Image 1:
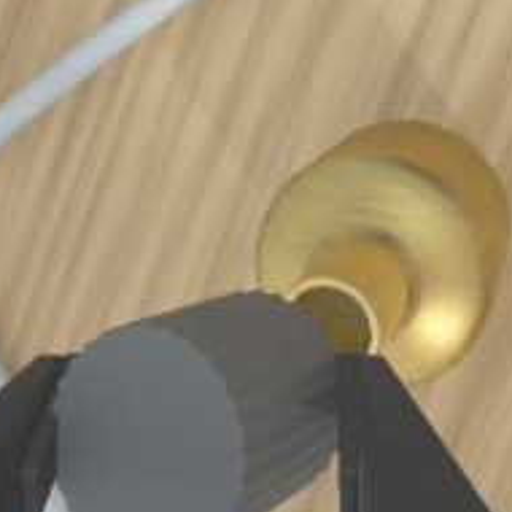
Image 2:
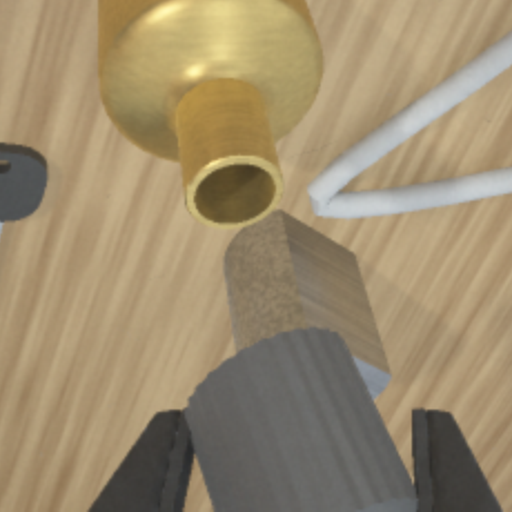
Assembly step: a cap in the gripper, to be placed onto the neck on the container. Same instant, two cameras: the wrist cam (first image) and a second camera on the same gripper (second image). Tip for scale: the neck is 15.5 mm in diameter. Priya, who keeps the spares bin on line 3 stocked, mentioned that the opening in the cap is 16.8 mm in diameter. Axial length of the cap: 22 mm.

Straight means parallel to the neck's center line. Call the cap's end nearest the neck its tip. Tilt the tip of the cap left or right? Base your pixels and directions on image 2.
Right
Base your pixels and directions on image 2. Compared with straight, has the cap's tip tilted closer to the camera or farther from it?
Closer to the camera.
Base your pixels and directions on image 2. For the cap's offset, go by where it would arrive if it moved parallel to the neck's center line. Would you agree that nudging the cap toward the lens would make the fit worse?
No
